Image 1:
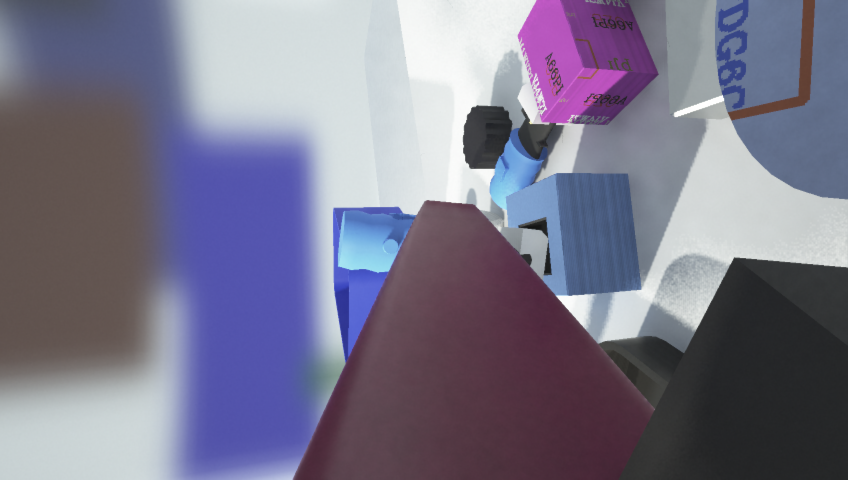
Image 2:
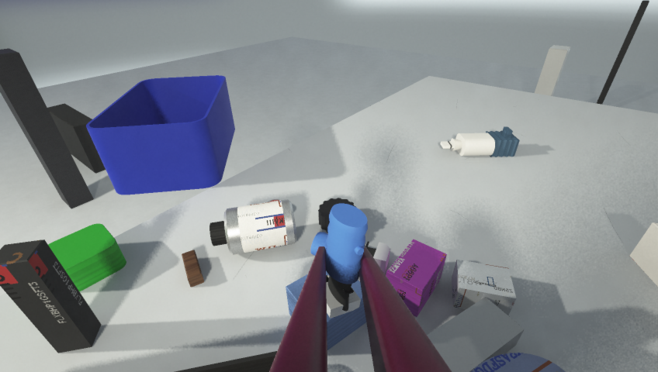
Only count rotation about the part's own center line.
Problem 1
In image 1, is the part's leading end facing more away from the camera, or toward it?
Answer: Away
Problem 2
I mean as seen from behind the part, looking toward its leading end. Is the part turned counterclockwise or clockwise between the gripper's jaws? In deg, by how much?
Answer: Counterclockwise, 26°
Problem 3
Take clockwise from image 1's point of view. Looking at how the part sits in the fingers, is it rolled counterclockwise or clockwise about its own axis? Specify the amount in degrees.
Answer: Counterclockwise, 26°
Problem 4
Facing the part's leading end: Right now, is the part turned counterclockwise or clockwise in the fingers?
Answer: Clockwise
